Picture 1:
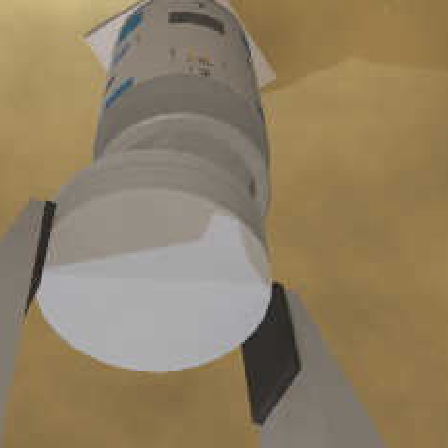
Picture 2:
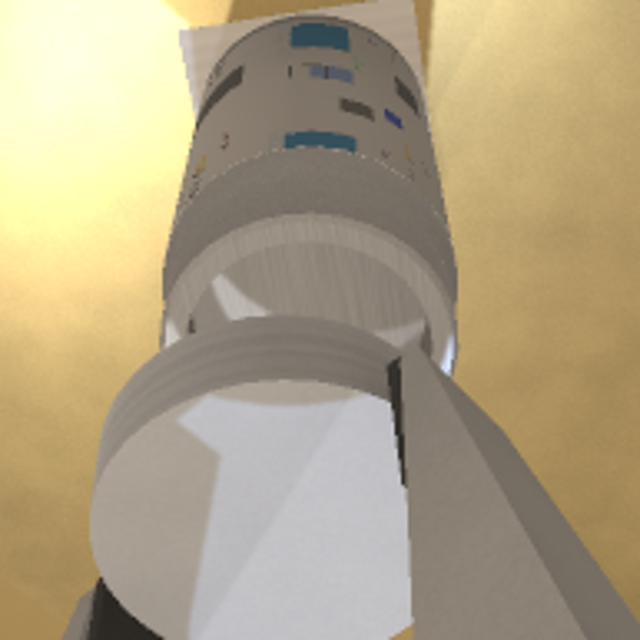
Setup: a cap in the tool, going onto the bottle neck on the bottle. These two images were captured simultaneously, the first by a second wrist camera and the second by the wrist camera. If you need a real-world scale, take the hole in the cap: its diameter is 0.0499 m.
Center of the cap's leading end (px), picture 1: [154, 242]
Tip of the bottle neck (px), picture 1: [181, 196]
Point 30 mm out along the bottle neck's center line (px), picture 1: [180, 264]
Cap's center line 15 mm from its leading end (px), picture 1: [152, 285]
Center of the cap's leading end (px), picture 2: [278, 465]
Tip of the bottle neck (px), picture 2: [308, 351]
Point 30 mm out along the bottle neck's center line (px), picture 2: [306, 464]
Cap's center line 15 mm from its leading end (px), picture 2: [281, 533]
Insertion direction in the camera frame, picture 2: [0.03, -0.48, 0.88]
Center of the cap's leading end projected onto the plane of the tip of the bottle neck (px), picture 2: [282, 377]
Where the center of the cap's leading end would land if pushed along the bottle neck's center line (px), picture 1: [157, 190]
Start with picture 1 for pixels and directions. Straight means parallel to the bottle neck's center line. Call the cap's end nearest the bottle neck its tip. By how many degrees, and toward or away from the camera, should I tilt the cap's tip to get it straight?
4 degrees, away from the camera.
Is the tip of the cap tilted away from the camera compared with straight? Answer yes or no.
no
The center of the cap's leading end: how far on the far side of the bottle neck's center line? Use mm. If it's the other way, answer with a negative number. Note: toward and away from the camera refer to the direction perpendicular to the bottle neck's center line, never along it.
-2
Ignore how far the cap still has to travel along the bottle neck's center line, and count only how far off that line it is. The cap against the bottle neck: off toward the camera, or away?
toward the camera
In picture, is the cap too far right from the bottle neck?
No
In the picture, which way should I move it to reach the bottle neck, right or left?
right
